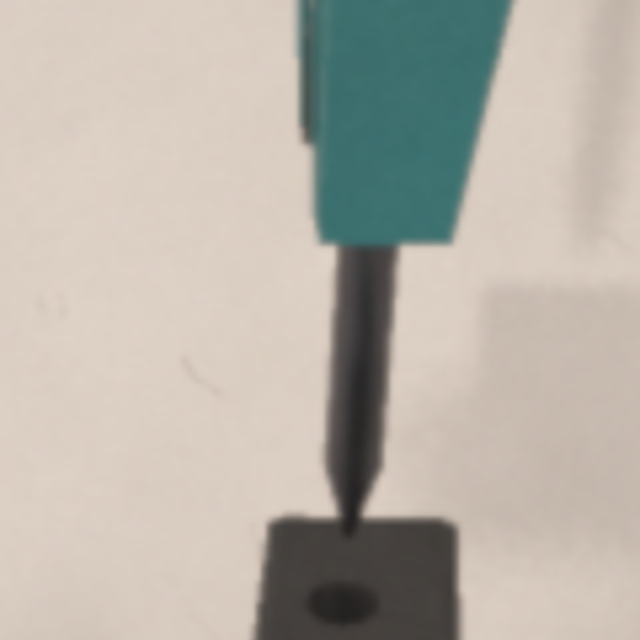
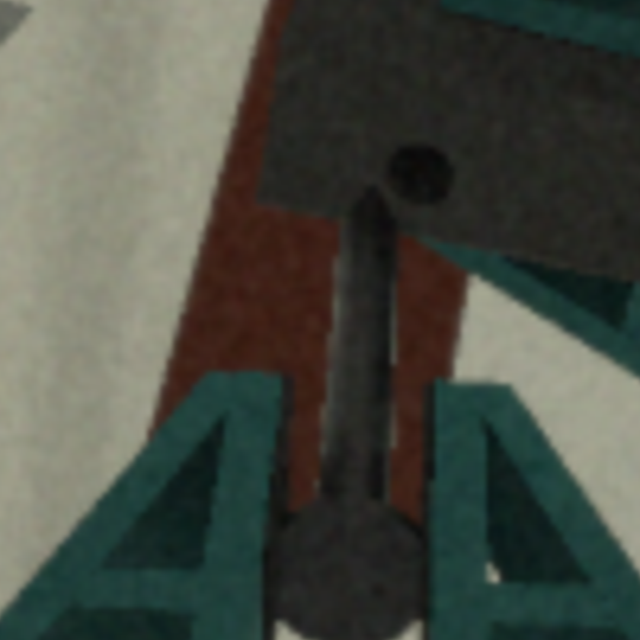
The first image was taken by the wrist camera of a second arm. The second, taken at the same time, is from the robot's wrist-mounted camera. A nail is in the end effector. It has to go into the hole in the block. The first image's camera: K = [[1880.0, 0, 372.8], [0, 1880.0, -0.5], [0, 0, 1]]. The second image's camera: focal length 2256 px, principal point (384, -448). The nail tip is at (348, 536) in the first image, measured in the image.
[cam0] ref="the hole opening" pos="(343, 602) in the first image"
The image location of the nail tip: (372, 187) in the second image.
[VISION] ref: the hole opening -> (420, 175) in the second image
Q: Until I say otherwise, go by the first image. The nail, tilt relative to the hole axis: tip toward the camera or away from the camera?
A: away
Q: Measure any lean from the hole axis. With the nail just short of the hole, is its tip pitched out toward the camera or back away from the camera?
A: Back away from the camera
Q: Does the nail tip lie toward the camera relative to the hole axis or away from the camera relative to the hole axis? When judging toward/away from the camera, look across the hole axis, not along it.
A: away
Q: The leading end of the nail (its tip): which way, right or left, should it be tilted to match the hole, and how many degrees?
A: Right, 3°
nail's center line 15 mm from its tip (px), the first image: (360, 360)
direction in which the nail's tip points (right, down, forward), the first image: [-0.06, 0.92, 0.39]
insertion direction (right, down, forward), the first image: [0.00, 0.96, 0.30]
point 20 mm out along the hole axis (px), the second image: (384, 337)
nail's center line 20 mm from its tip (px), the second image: (363, 344)
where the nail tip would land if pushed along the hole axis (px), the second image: (379, 163)
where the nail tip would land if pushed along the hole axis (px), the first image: (348, 576)
